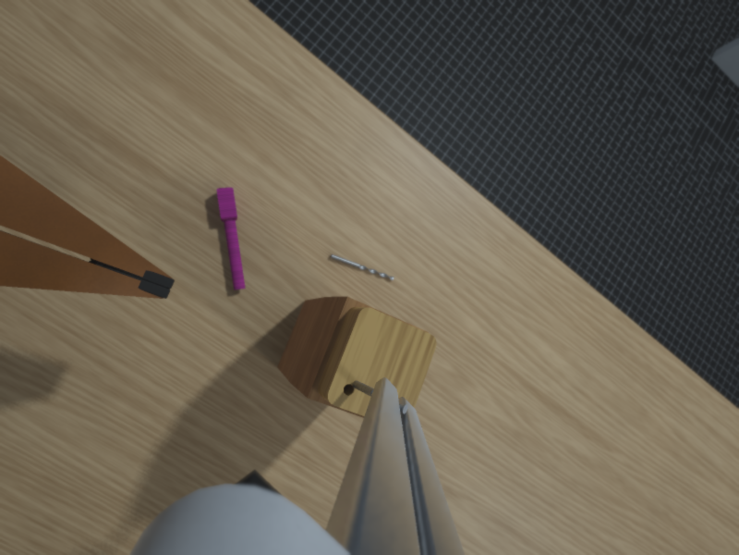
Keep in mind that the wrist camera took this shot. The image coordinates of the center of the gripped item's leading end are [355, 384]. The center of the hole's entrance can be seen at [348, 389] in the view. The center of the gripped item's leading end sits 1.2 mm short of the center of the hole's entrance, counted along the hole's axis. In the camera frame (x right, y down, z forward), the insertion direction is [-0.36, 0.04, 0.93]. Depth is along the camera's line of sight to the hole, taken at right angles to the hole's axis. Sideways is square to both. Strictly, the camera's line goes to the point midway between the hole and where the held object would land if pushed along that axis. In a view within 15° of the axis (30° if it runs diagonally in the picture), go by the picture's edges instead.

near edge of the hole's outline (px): [344, 387]
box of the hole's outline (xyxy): [343, 384, 353, 395]

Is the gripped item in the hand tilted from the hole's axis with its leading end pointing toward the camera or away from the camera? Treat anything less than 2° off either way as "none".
none
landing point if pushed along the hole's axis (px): [355, 383]
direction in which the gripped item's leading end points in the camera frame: [-0.35, 0.05, 0.93]
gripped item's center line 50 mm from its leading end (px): [401, 406]

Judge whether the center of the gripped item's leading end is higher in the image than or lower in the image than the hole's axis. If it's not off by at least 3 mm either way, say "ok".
higher

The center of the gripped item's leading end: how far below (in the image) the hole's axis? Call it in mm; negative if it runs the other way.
-3.7
